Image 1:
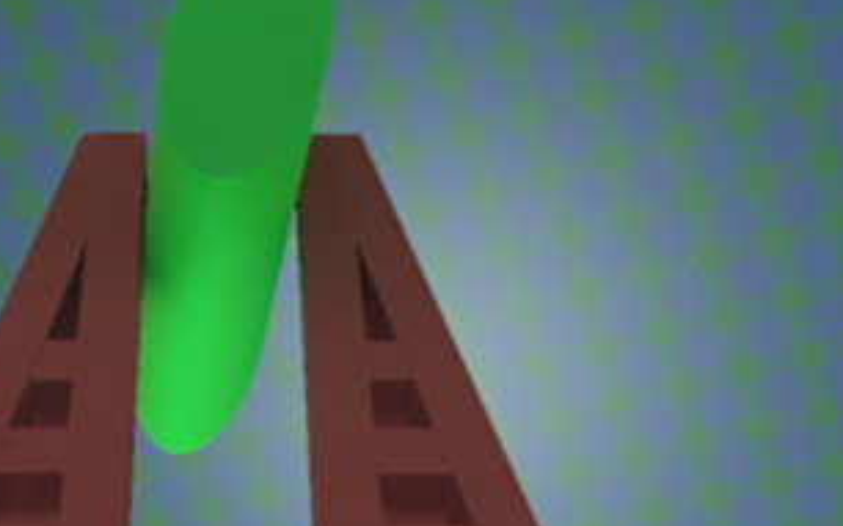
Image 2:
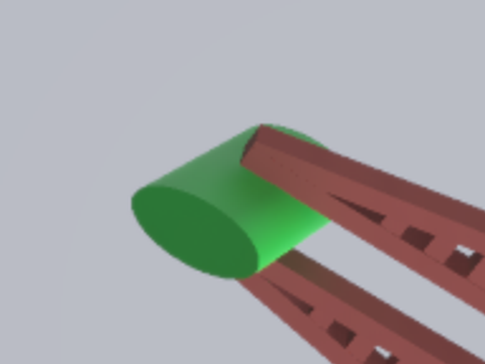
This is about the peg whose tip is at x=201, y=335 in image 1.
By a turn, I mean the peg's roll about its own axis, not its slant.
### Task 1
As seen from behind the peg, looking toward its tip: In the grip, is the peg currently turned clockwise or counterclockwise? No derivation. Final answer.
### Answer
Clockwise
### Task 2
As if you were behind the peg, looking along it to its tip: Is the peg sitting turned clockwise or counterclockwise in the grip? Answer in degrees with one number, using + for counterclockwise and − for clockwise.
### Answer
-13
